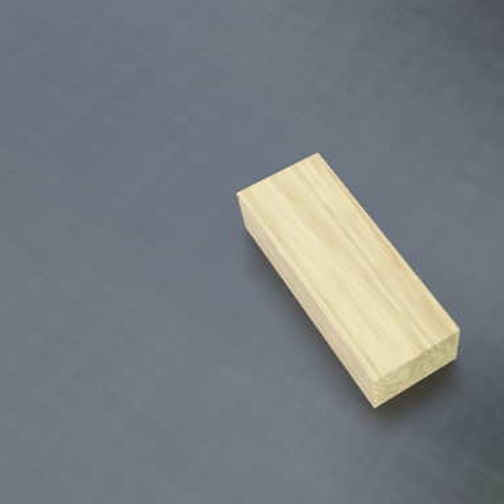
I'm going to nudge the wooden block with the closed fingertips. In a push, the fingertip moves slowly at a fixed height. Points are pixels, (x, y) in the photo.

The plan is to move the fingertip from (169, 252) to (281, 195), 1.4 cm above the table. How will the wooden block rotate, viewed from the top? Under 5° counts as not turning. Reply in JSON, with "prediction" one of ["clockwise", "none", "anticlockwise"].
{"prediction": "clockwise"}
